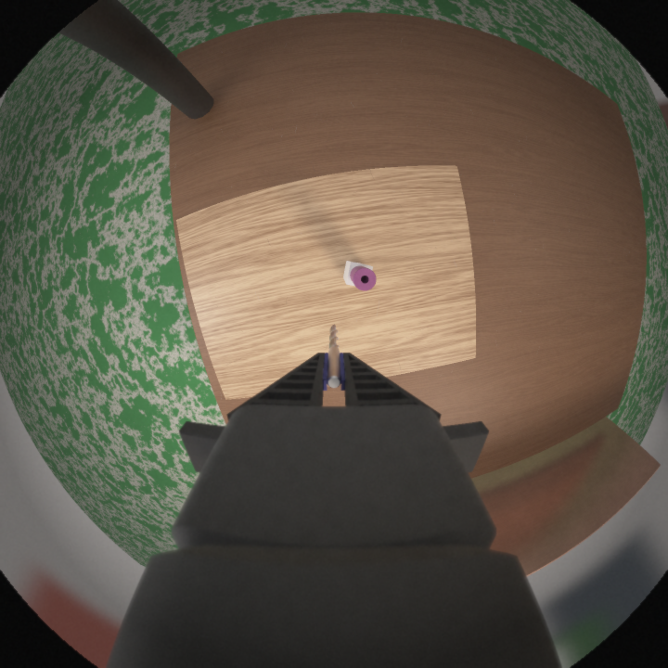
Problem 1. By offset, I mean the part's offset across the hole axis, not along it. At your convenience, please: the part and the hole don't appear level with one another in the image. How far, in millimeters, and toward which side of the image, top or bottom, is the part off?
Toward the bottom, 32.9 mm
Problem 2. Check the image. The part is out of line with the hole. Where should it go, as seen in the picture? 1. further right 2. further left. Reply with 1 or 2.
1
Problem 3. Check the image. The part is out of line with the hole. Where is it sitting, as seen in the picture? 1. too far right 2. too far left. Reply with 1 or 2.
2
